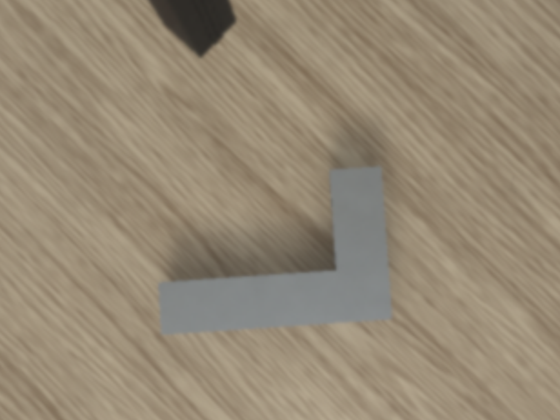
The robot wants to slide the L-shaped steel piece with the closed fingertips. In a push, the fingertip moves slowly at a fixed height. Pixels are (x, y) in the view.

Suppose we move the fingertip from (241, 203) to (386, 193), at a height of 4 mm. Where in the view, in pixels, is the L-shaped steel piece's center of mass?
(301, 275)

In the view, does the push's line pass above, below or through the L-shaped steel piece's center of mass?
Above it

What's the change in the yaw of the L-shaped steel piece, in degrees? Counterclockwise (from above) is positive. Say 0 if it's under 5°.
-28
